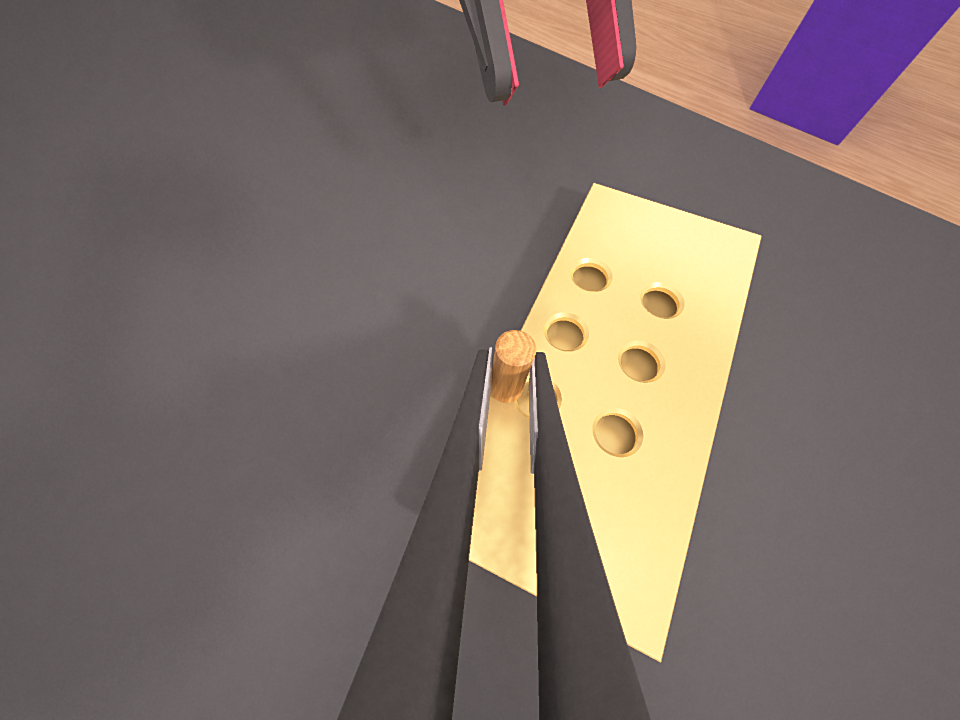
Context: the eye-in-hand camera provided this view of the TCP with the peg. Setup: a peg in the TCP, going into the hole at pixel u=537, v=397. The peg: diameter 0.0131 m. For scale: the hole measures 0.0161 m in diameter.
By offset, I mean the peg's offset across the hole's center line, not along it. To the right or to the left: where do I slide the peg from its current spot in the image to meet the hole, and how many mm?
To the right, 13.0 mm

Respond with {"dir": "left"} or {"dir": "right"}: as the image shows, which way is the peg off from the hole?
{"dir": "left"}

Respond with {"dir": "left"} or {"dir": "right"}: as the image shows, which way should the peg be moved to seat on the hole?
{"dir": "right"}

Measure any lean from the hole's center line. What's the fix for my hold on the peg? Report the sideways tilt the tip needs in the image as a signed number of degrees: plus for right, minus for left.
2°

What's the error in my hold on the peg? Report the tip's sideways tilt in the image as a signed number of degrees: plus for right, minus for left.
-2°

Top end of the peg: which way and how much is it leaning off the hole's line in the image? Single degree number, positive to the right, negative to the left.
2°

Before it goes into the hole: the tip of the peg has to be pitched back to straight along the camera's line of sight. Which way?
Away from the lens
